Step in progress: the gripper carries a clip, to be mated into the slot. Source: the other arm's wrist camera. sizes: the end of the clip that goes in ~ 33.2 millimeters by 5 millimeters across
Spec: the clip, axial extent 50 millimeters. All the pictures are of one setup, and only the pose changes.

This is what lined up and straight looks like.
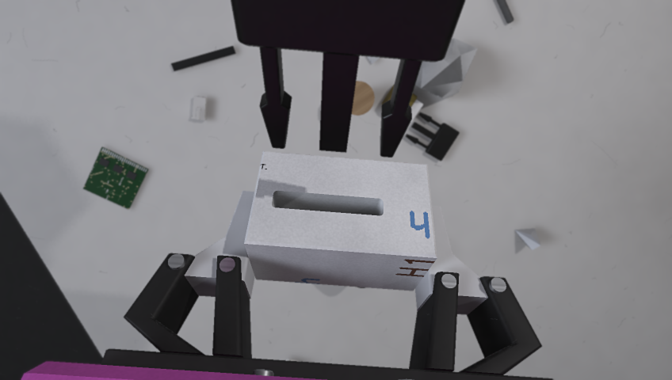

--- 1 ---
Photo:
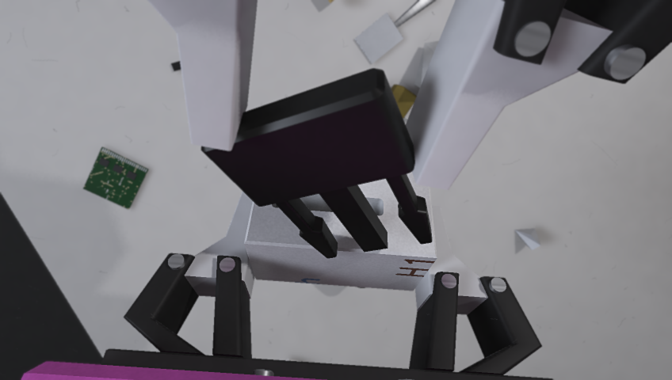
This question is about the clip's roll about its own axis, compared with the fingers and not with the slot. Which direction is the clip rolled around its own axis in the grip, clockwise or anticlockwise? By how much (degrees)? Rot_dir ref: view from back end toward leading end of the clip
clockwise, 2°
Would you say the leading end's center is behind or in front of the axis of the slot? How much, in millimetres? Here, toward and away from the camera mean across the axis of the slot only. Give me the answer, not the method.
in front, 14 mm
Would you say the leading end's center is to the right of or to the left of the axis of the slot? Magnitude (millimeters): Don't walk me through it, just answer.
right, 16 mm

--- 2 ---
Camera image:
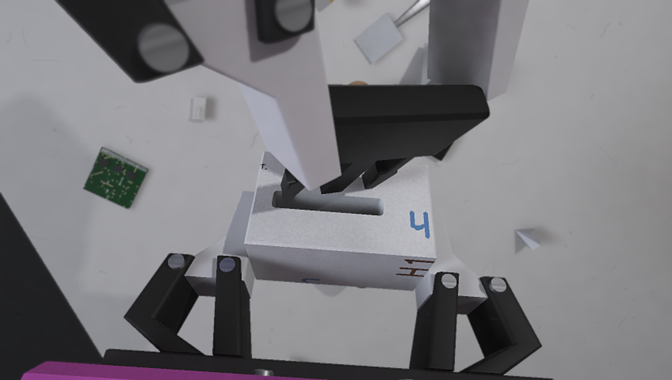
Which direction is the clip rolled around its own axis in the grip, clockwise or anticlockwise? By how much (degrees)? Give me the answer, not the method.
clockwise, 18°
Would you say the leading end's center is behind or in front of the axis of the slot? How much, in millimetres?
behind, 4 mm

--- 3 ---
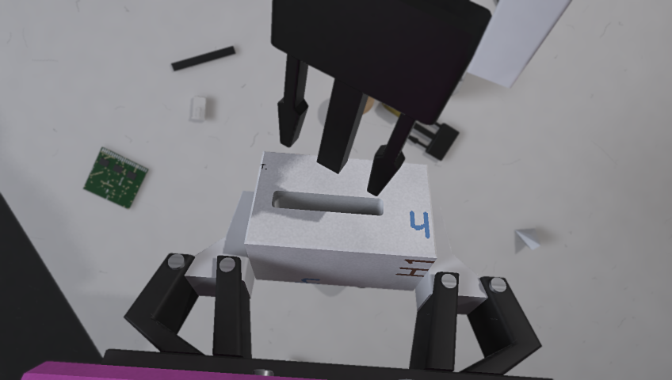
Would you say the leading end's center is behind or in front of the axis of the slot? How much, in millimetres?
0 mm

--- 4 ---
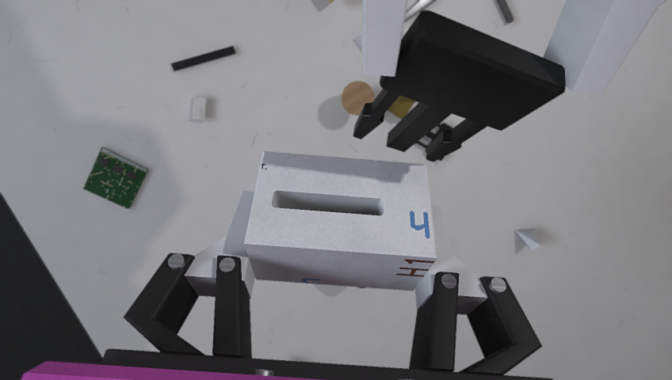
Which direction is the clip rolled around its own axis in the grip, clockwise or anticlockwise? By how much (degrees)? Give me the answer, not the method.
clockwise, 6°
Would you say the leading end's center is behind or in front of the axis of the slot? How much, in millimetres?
behind, 25 mm
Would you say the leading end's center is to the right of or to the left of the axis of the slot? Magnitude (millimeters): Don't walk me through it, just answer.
right, 17 mm

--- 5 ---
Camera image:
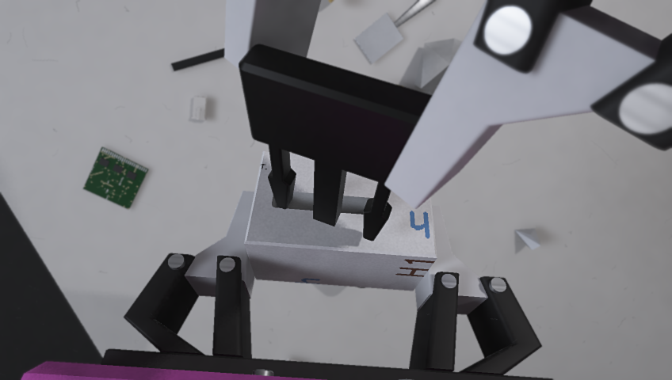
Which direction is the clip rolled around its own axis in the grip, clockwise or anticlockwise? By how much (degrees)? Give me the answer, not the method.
anticlockwise, 23°
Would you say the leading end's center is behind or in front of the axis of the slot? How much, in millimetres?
in front, 8 mm
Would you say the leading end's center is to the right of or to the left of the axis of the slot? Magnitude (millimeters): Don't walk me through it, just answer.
0 mm

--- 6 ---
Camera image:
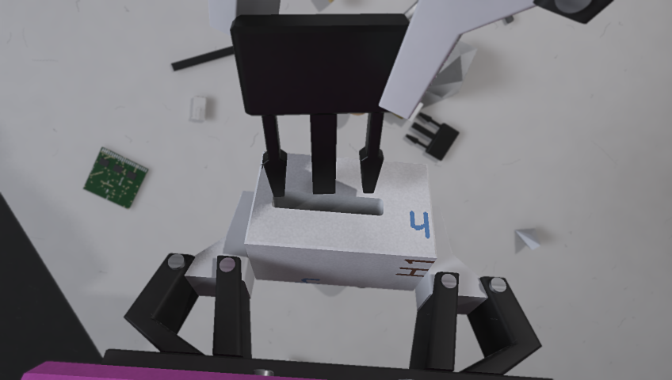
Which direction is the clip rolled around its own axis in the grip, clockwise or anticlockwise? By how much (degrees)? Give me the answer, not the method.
anticlockwise, 30°
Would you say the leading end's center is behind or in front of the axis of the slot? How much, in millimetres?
behind, 1 mm
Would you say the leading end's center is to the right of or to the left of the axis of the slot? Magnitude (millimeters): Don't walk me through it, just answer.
left, 2 mm

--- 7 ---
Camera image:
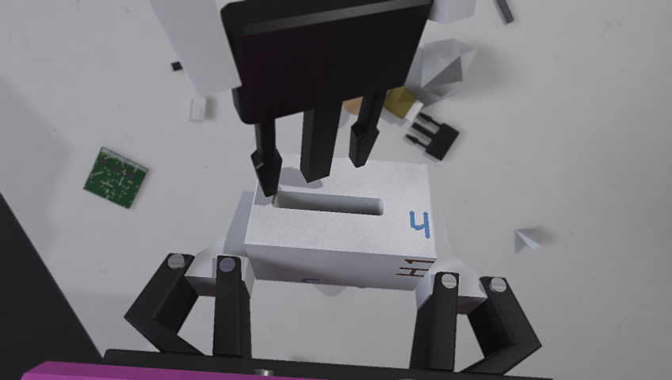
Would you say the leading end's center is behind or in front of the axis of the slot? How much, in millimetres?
0 mm
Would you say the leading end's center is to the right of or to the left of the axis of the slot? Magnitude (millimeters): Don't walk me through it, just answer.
left, 4 mm
